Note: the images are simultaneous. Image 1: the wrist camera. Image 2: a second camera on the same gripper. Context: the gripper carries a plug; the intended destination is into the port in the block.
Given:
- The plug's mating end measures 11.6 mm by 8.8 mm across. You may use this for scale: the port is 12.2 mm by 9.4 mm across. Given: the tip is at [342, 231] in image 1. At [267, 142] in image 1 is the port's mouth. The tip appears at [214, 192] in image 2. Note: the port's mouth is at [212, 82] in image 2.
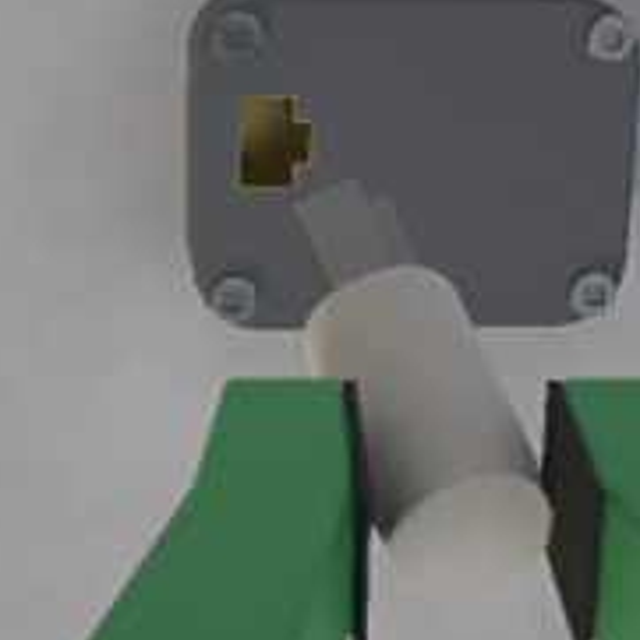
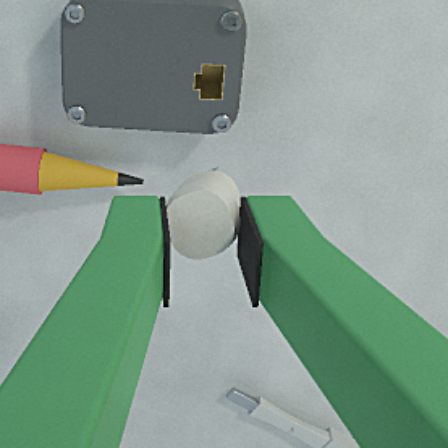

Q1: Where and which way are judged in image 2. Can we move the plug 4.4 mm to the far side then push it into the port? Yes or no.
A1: No. That move goes the wrong way. Tilt the plug's back end 4° right and 22° to the far side, pivoting on its tip. Turn it 27° clockwise, as seen from its back end. Move the plug 4.4 mm to the near side. Then push it straight in.
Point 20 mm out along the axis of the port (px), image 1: [286, 175]
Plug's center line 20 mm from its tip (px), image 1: [399, 364]
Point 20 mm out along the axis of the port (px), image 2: [212, 106]
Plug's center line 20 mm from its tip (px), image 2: [207, 206]
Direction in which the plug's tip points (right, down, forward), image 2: [0.21, -0.06, 0.98]
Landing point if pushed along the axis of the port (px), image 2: [211, 94]
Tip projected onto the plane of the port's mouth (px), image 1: [268, 110]

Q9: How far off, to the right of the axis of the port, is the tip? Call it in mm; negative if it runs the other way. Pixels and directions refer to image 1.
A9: 0.0

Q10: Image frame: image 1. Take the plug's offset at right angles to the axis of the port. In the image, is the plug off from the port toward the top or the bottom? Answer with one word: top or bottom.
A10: top

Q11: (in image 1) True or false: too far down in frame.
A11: False
